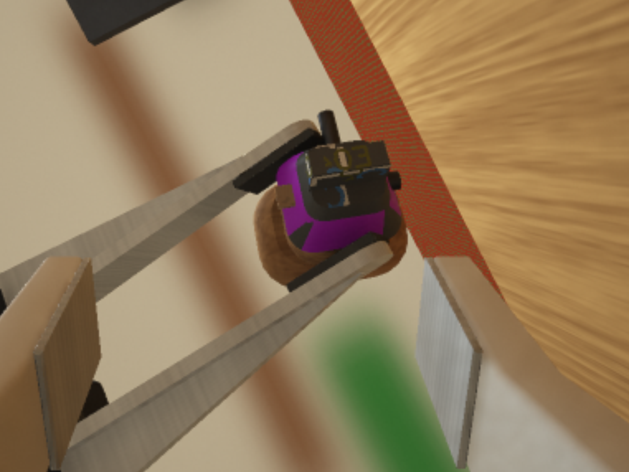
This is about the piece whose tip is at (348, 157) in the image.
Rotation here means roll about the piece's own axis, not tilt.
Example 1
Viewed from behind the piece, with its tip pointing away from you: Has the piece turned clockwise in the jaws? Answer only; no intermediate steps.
No
